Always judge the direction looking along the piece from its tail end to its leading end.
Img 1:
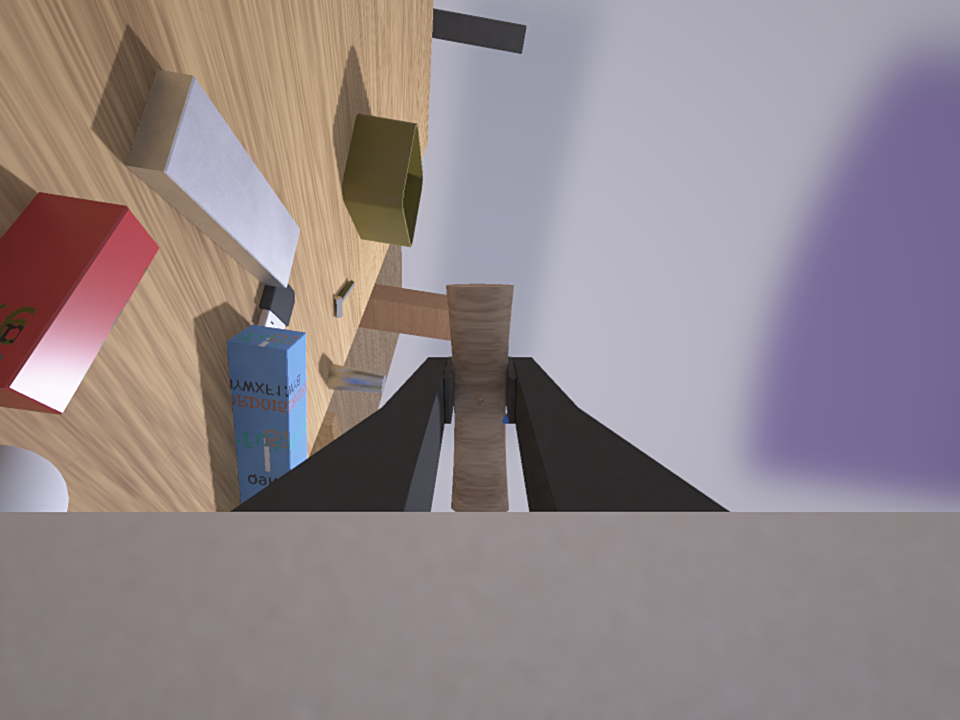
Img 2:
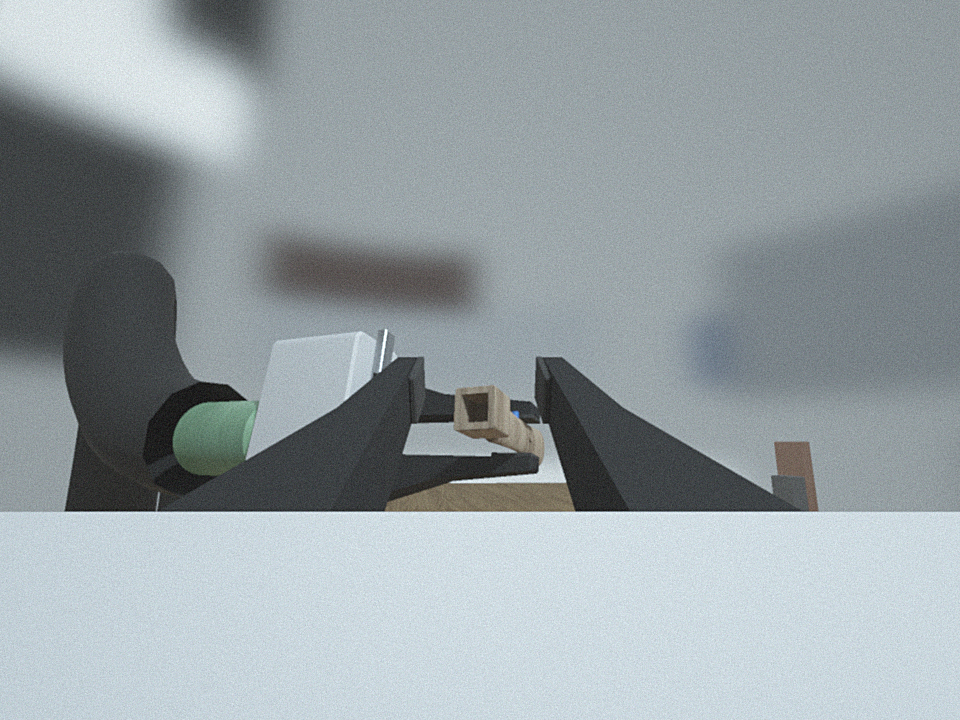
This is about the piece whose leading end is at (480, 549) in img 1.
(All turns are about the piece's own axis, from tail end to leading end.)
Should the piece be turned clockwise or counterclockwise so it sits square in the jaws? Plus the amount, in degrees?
2° counterclockwise
